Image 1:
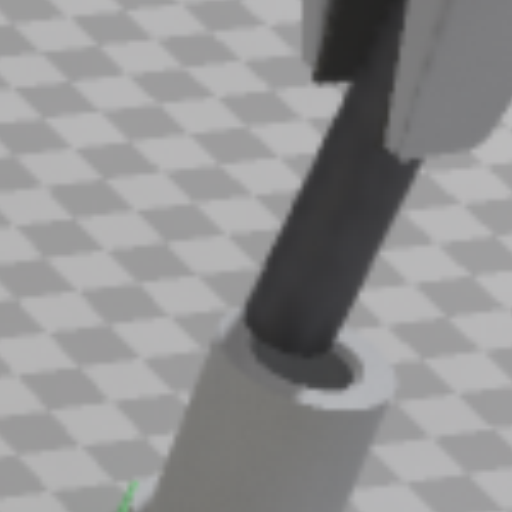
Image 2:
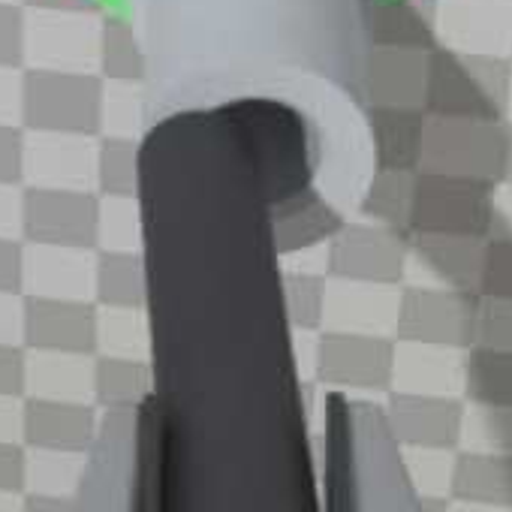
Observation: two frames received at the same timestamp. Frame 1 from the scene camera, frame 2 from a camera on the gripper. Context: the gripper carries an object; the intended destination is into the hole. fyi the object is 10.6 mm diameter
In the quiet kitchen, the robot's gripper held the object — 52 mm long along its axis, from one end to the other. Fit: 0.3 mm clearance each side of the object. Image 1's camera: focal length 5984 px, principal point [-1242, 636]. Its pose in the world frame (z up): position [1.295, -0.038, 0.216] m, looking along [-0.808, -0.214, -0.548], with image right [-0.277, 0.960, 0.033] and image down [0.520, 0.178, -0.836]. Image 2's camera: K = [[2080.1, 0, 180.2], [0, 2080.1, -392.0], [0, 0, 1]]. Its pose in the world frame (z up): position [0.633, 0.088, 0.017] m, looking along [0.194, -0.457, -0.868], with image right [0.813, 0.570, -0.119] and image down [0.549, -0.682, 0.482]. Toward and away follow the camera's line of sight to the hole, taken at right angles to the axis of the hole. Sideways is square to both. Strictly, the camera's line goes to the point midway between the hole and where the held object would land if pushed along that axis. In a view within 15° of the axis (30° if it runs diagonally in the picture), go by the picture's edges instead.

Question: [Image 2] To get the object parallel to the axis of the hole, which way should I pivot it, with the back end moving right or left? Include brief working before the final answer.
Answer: Leading end at [198, 161]
30 mm back along its center line: [230, 421]
If it were straight, that would be at [193, 422]
The difference has a component of 37.3 px right
At about 13.97 px/mm, that's 37.3 / 13.97 = 2.7 mm
Its back end leans asin(2.7 / 30) = 5° that way, so its leading end points left
Final answer: Left

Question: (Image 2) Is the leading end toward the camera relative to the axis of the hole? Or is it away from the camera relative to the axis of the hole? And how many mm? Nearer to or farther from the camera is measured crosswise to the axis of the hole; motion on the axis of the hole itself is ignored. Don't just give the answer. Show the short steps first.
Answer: Image 2: leading end at [198, 161], hole at [256, 160]
Image 1: leading end at [288, 326], hole at [306, 357]
Let g be the gap along the axis, d the offset away from image 2's camera, and s the offset to the right in image 2
s ≈ -5.0 mm
In image 2 it looks 0.0 mm out along the axis: 0.6 g + 0.8 d + 0.02 s = 0.0
In image 1 it looks 2.4 mm out along the axis: 0.87 g - 0.33 d - 0.36 s = 2.4
Solving: g = 0.6 mm, d = -0.3 mm
Final answer: Toward, 0.3 mm
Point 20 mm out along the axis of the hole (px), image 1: [367, 206]
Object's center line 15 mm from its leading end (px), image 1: [339, 221]
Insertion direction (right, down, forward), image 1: [-0.18, 0.79, 0.59]
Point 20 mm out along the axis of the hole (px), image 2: [260, 324]
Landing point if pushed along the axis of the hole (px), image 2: [198, 156]
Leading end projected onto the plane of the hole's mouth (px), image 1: [286, 331]

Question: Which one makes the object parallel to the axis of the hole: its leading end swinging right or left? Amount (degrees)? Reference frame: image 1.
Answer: Right, 3°
